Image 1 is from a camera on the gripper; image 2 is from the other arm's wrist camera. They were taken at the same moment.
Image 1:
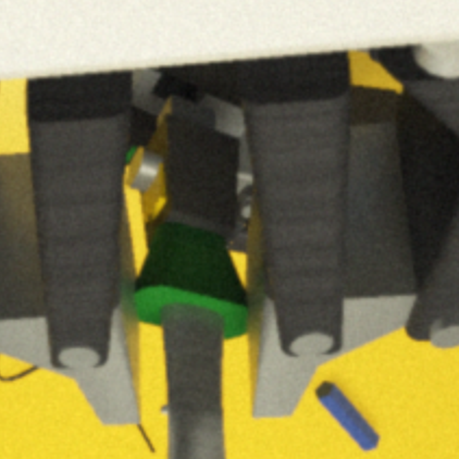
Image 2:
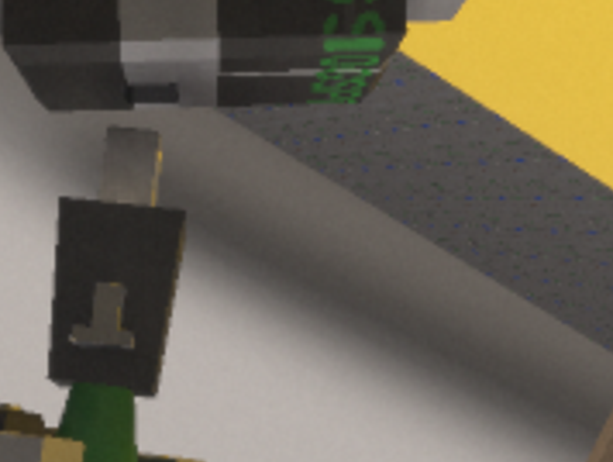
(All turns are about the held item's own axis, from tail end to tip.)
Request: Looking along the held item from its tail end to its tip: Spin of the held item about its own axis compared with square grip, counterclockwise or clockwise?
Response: Clockwise
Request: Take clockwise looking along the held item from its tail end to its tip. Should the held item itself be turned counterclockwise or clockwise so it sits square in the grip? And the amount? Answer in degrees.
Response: Counterclockwise, 28.1°
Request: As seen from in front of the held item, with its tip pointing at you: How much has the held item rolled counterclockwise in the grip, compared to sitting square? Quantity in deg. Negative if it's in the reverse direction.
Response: 28.1
